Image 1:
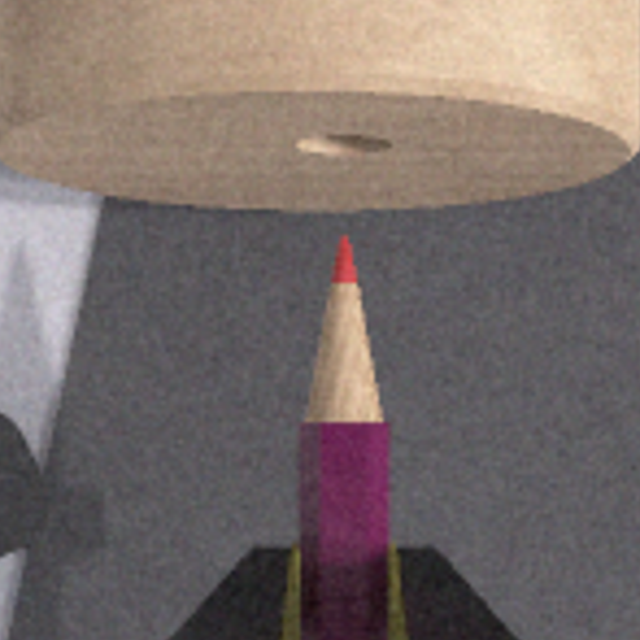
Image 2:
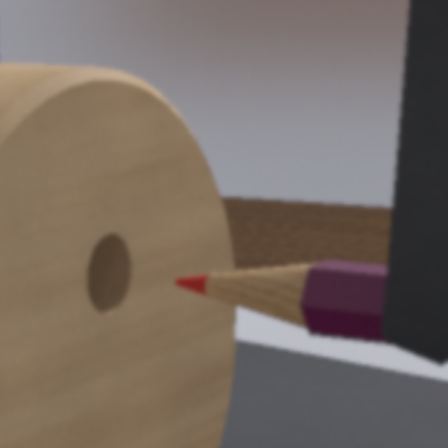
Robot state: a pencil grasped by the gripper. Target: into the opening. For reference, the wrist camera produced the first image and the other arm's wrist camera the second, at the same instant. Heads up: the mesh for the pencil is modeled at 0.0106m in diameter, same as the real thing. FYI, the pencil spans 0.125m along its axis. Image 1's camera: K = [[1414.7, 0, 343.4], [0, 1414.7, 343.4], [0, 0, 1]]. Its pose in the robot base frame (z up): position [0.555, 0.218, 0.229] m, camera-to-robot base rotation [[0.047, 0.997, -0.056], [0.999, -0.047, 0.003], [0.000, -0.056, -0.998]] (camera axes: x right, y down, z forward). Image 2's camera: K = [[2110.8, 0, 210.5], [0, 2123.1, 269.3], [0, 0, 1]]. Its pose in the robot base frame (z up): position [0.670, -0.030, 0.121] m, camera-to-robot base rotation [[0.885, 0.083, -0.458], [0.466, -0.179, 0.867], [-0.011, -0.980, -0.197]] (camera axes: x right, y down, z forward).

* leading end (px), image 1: [343, 237]
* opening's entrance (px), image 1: [344, 145]
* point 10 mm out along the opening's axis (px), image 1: [344, 228]
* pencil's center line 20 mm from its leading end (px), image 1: [343, 407]
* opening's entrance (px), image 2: [109, 274]
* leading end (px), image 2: [176, 282]
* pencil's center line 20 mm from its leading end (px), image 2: [305, 296]
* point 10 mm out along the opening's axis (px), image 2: [170, 280]
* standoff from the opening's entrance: 11.1 mm
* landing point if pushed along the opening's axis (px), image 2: [109, 274]
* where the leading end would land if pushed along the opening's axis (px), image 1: [343, 145]
